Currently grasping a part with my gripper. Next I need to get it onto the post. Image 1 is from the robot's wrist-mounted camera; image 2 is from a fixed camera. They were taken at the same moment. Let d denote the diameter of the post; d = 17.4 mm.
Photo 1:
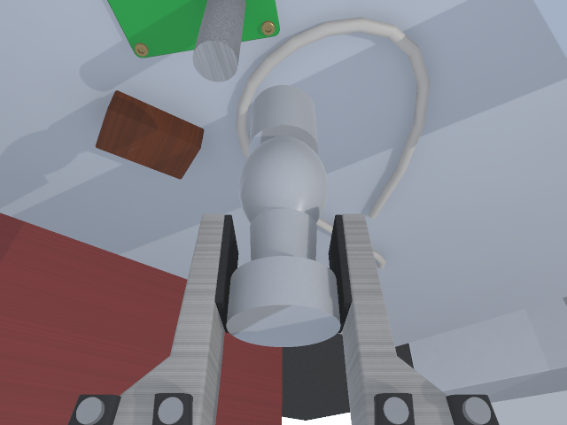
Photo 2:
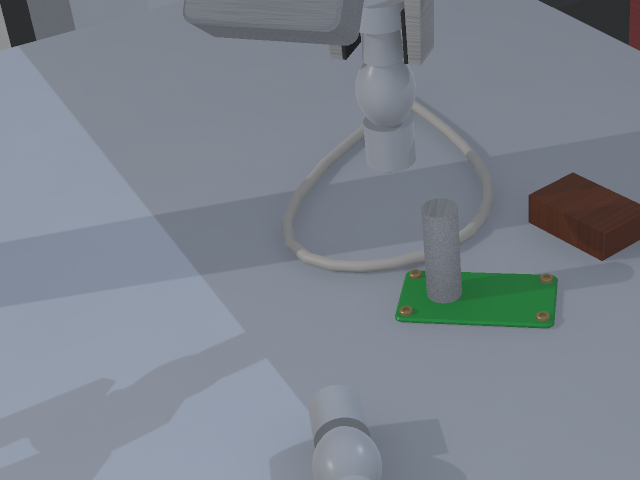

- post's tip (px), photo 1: (215,62)
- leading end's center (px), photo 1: (283,111)
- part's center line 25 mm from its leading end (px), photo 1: (283,158)
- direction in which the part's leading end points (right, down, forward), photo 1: [0.00, -0.79, 0.61]
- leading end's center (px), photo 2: (391,160)
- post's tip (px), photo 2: (439,207)
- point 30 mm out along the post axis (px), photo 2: (436,152)
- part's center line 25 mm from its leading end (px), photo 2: (387,114)
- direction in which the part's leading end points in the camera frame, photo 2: [0.10, 0.84, 0.54]
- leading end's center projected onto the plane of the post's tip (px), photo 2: (393,191)
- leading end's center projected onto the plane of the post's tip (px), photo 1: (283,84)
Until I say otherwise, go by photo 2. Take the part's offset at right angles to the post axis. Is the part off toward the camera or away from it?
away
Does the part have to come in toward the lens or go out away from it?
in
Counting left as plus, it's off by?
21.4 mm
